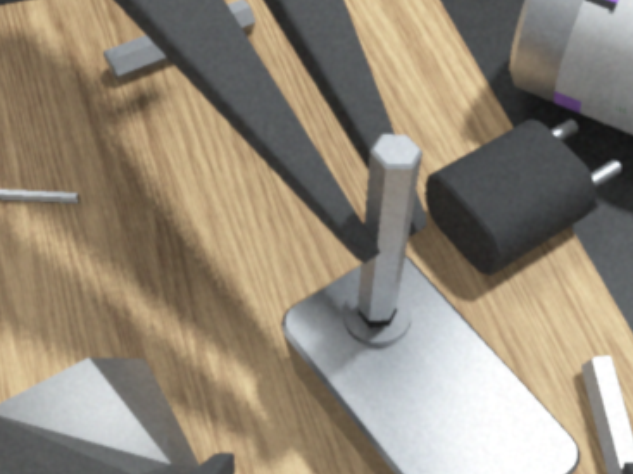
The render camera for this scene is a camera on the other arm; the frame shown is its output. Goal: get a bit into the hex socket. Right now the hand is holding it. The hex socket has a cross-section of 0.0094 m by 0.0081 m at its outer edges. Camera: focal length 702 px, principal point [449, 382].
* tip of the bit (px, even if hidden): [377, 307]
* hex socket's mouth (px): [377, 312]
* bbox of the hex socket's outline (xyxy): [358, 296, 396, 328]
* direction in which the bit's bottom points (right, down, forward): [-0.16, 0.47, 0.87]
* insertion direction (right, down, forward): [-0.08, 0.42, 0.91]
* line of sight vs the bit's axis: 34°
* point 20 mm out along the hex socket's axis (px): [376, 263]
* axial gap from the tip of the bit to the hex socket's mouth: 2.3 mm
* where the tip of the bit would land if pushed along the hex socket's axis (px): [377, 312]
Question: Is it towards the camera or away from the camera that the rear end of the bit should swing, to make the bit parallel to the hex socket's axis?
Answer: towards
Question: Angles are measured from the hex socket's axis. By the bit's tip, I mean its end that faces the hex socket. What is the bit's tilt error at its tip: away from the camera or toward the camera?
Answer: The tip is off by 3° toward the camera.
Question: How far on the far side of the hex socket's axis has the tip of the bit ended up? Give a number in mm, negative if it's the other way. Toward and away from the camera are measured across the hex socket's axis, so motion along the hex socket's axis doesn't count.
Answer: 0.0
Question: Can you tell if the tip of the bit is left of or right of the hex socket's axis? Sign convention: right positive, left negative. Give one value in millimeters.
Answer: -0.1
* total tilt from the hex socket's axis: 6°
